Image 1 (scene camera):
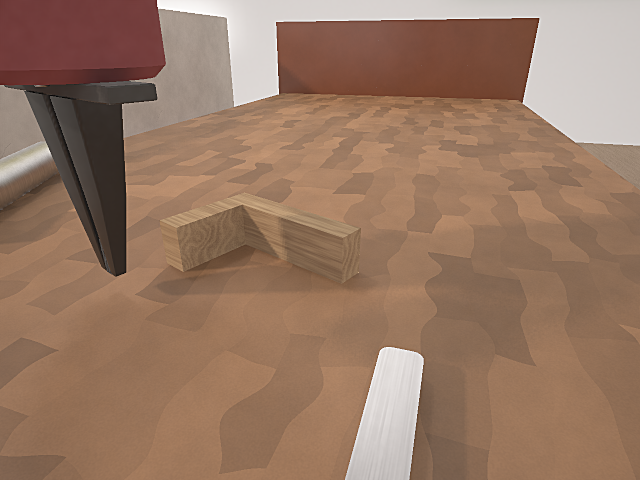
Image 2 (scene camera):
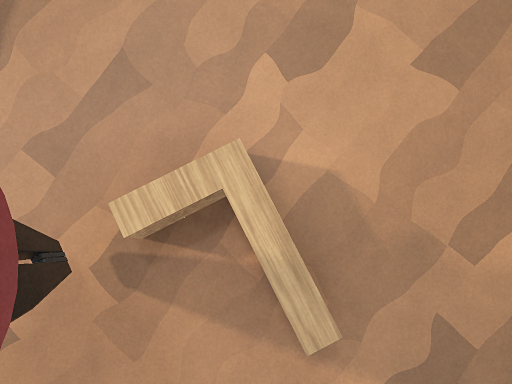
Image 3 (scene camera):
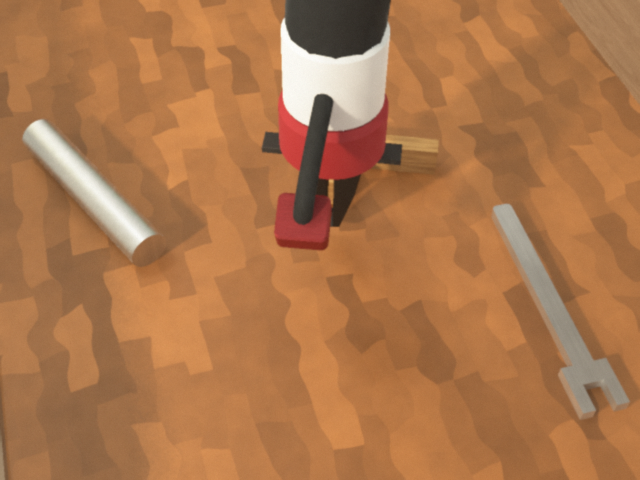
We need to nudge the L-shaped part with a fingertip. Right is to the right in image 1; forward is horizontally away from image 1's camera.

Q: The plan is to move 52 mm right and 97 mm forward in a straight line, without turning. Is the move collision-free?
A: No.
